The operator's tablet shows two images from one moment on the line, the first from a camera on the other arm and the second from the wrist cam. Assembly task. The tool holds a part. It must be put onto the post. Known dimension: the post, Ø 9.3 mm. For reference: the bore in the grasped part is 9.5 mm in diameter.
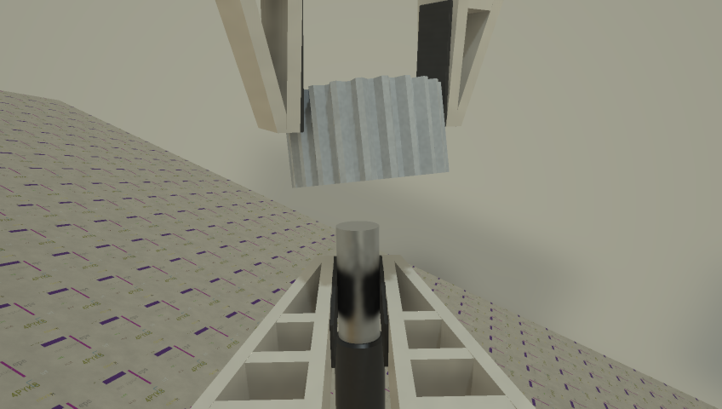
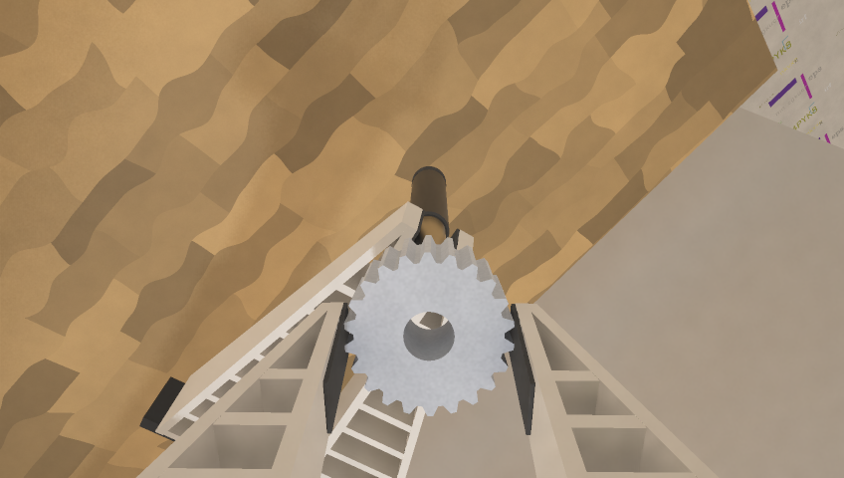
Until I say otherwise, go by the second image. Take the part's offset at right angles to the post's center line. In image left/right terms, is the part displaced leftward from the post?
No
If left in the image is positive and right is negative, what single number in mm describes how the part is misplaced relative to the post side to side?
-0.6 mm
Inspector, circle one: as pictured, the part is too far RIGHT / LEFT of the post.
Right
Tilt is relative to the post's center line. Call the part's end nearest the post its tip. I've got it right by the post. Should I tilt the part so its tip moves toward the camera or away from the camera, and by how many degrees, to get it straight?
Tip toward the camera, 9.5°
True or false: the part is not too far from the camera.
False
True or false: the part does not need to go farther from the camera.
True
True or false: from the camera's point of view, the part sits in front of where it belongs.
False
